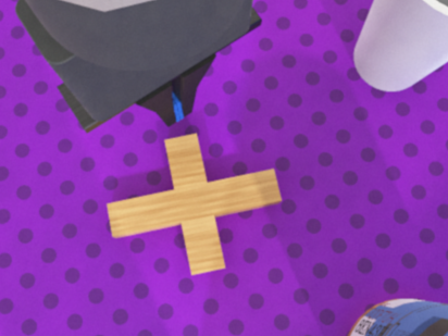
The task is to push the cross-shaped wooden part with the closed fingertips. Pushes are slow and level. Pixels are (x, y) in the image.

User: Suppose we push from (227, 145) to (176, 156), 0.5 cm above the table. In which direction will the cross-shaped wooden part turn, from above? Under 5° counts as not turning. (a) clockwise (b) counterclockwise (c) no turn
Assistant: b
